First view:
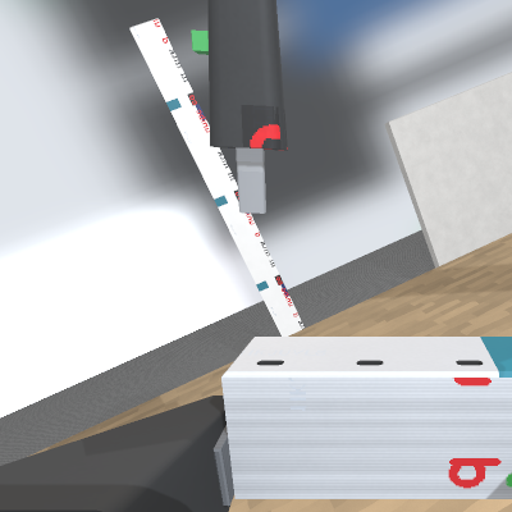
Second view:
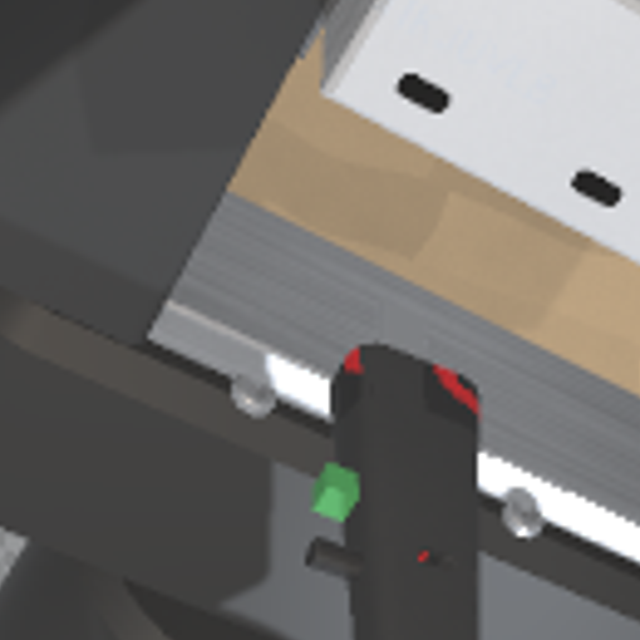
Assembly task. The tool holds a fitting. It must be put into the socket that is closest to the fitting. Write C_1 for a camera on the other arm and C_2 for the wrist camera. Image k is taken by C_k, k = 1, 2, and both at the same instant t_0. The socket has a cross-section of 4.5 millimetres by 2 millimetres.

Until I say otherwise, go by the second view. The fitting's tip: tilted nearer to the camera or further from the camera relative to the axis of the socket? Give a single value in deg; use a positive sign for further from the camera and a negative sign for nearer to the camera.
-1
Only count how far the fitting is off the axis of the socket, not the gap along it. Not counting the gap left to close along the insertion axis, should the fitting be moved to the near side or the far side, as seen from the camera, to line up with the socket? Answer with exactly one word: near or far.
near
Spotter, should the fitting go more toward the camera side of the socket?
Yes
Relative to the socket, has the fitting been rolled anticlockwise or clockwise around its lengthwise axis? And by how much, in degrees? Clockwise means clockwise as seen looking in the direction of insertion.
3° anticlockwise
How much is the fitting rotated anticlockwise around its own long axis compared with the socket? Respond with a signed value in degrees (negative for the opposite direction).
3
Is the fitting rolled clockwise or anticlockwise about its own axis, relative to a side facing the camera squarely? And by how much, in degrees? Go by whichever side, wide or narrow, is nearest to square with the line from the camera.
29° clockwise
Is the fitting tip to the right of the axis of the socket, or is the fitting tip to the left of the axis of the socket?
left
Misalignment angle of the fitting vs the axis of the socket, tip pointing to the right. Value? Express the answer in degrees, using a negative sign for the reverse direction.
-2
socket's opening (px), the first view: (270, 362)
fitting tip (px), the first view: (252, 212)
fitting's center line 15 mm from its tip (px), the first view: (248, 109)
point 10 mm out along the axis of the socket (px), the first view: (266, 310)
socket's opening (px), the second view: (423, 93)
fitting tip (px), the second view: (400, 317)
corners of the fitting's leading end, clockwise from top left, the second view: (382, 300), (428, 319), (418, 334), (373, 315)
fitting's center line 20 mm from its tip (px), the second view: (408, 486)
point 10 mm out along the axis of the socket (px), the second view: (424, 156)
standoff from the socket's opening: 27.2 mm
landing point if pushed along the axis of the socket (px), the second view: (401, 132)
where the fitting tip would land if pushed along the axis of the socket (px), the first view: (266, 371)
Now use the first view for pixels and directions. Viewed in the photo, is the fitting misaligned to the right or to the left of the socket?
Left
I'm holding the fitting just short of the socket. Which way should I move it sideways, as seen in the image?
Right.
